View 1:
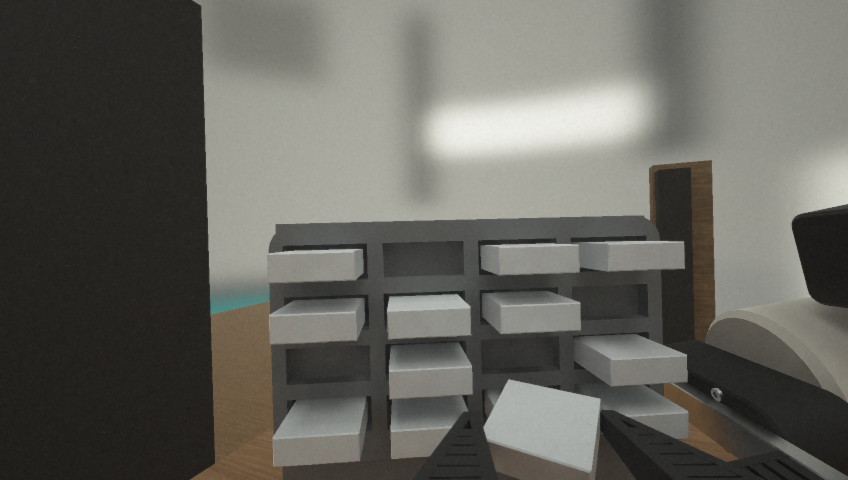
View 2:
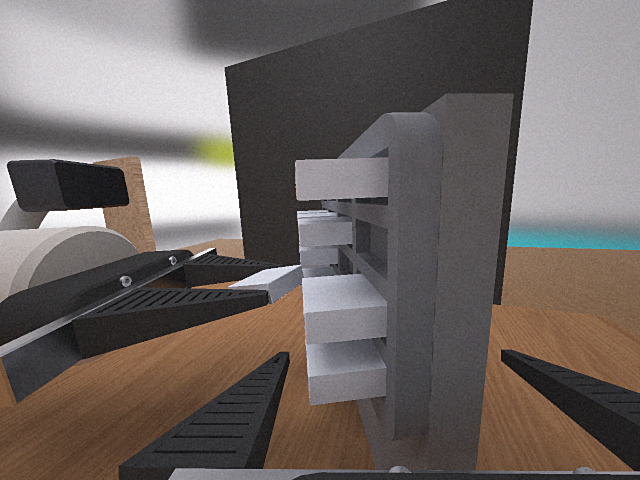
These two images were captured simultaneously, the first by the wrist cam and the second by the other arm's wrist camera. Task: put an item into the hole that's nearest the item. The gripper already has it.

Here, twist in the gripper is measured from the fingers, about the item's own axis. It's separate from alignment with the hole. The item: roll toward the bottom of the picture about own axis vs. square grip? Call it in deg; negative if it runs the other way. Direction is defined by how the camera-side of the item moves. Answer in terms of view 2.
-5
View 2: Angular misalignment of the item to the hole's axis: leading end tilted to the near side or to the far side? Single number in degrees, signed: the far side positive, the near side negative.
-37
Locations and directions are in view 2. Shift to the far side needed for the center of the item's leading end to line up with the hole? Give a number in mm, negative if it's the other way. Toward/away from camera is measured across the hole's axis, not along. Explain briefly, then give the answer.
View 2: leading end at [288, 282], hole at [345, 267]
View 1: leading end at [552, 401], hole at [520, 355]
Let g be the gap along the axis, d the offset away from view 2's camera, and s the offset downward in view 2
s ≈ 5.1 mm
In view 2 it looks 28.7 mm out along the axis: 0.98 g + 0.19 d = 28.7
In view 1 it looks 3.5 mm across the axis (down is positive): 0.9 d + 0.43 s = 3.5
Solving: g = 29.0 mm, d = 1.5 mm
Final answer: -1.5
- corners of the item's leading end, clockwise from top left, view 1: [510, 380], [599, 398], [599, 424], [511, 402]
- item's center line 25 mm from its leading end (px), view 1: [534, 459]
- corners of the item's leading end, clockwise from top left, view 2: [268, 284], [301, 265], [305, 280], [273, 302]
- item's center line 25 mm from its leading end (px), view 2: [253, 285]
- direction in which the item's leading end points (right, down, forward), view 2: [0.85, -0.16, -0.51]
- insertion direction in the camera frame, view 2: [0.99, -0.06, 0.09]
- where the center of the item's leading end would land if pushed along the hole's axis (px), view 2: [345, 277]
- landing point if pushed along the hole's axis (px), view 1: [521, 368]
